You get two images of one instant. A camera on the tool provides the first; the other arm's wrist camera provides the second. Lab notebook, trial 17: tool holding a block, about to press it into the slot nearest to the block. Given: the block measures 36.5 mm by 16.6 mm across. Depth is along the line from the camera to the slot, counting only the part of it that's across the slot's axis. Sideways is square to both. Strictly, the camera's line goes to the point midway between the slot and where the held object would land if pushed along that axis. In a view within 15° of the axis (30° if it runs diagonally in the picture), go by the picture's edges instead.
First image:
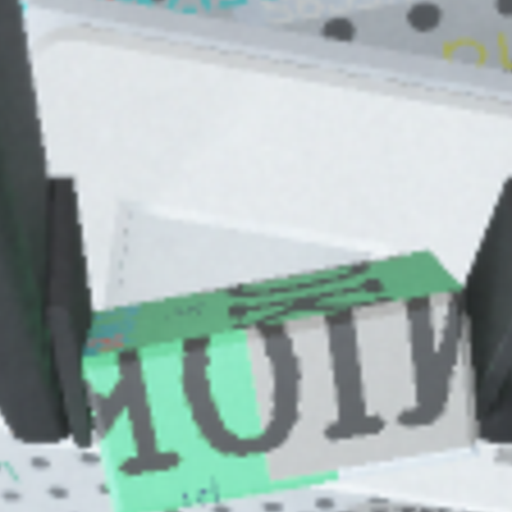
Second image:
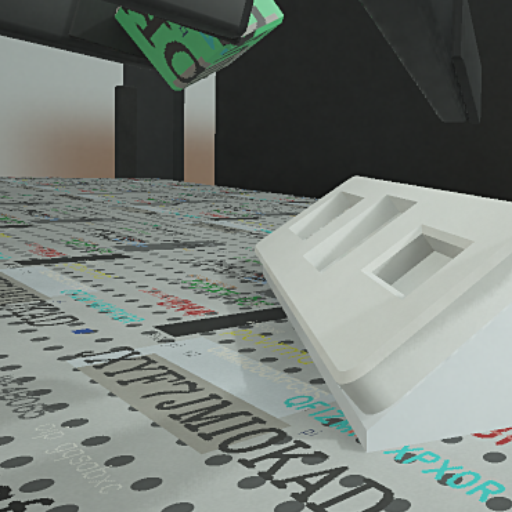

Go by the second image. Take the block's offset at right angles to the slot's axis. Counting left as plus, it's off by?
7 mm

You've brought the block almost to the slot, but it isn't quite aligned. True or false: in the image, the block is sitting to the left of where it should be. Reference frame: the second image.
True

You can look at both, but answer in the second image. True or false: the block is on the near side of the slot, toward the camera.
True
